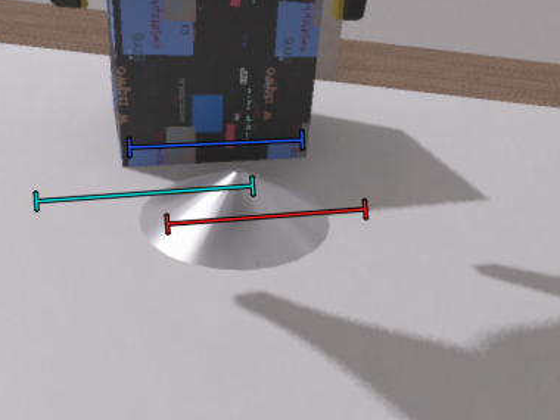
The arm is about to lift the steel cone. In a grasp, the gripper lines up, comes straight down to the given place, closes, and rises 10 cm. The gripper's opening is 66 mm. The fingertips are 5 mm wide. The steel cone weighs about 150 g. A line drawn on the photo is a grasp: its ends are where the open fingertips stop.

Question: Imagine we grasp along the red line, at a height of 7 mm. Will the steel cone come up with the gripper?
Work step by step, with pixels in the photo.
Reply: Open fingertips: (167, 224) and (365, 209)
Way in: clear.
The fingers overlap it by 4 mm from their tips.
They meet a corner or a slope.
That's too steep for friction to hold.
Answer: No
